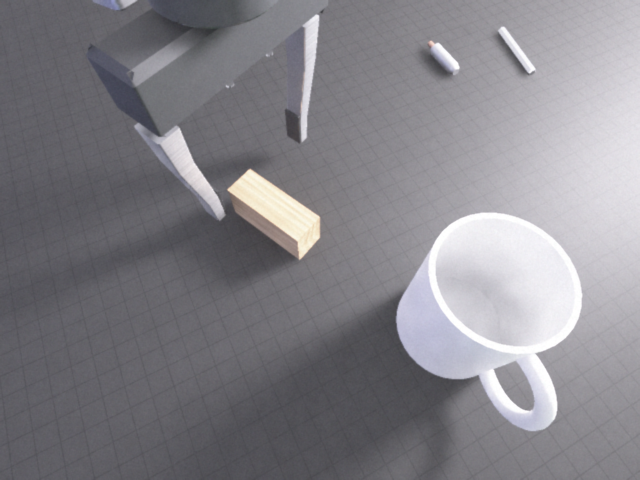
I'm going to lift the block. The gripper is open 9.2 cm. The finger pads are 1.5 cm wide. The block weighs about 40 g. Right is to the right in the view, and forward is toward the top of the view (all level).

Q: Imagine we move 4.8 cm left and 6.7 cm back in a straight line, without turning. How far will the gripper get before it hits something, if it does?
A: About 5.5 cm
